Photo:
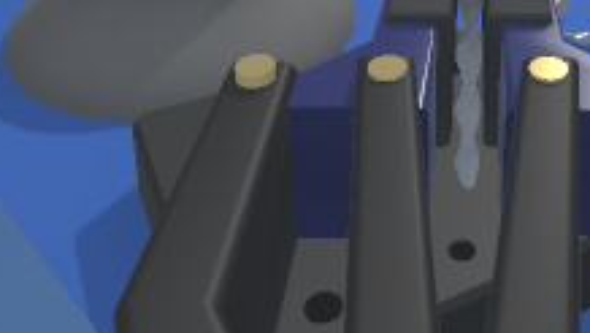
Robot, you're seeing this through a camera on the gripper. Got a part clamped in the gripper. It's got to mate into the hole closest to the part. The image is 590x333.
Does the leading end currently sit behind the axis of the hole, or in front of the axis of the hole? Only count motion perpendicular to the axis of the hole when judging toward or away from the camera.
in front
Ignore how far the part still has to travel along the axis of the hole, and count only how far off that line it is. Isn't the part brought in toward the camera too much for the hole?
Yes
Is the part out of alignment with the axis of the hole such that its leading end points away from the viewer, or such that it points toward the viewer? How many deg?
0 degrees
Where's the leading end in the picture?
(466, 180)
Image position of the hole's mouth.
(462, 250)
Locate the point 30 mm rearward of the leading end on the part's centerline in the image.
(468, 45)
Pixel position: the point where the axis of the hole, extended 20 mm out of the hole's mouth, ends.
(467, 169)
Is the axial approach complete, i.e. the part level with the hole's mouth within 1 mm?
no
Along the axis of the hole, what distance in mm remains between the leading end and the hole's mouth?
19 mm
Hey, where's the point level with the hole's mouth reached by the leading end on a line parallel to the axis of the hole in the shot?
(461, 257)
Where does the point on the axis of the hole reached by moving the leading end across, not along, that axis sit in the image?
(467, 174)
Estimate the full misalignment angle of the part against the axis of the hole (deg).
2 degrees
